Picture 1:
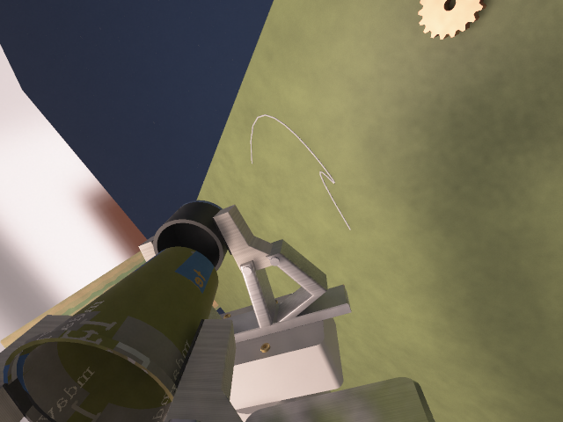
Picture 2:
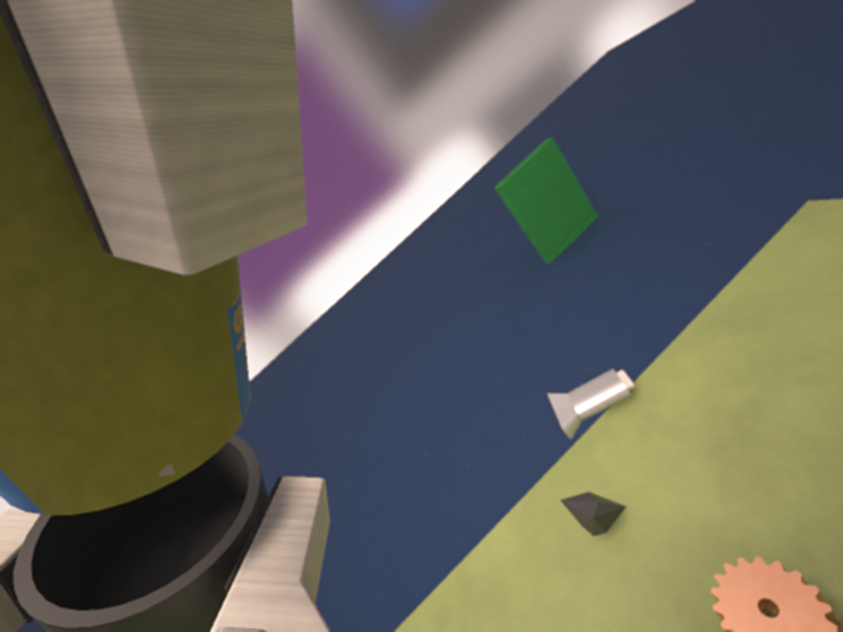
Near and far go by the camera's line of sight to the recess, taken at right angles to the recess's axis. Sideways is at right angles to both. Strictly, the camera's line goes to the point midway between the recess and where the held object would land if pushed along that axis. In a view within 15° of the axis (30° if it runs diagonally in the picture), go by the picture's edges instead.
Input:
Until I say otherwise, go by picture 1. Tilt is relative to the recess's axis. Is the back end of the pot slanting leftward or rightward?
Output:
It slants leftward.

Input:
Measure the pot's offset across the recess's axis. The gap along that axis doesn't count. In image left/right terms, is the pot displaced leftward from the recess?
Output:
No

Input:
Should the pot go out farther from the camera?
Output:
Yes
